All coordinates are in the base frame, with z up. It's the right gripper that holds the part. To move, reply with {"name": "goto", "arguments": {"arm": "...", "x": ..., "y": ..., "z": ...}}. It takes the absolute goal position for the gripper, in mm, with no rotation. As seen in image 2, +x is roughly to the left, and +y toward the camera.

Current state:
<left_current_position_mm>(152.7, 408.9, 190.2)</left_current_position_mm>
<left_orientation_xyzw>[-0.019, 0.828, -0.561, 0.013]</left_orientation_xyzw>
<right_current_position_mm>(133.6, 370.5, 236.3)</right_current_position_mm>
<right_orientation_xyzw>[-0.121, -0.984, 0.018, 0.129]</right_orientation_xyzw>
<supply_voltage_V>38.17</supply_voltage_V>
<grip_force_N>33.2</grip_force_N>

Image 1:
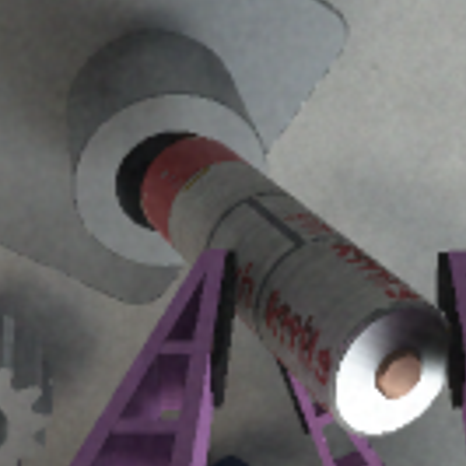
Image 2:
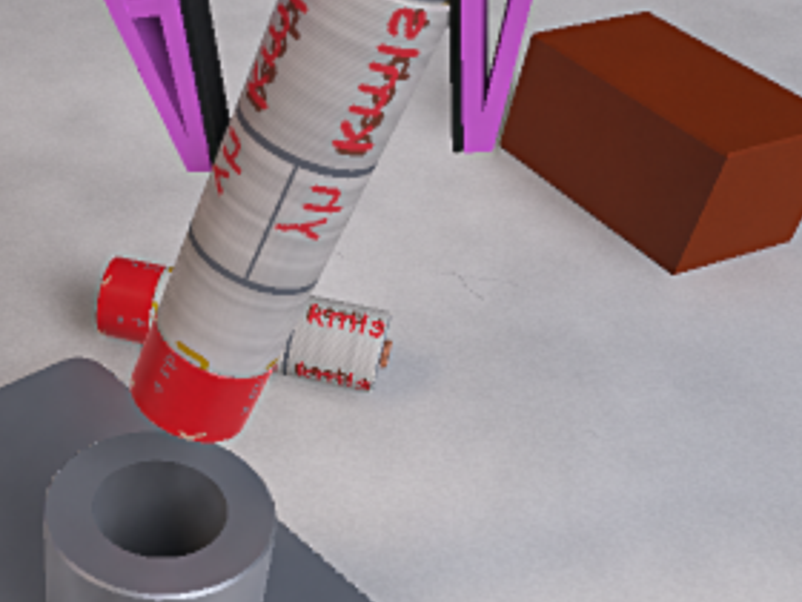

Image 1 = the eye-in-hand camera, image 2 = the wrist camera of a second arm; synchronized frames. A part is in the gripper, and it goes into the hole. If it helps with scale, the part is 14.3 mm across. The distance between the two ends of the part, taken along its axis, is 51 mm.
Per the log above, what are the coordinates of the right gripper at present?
(133.6, 370.5, 236.3)
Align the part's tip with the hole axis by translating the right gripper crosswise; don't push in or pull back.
{"name": "goto", "arguments": {"arm": "right", "x": 136.2, "y": 375.6, "z": 236.3}}
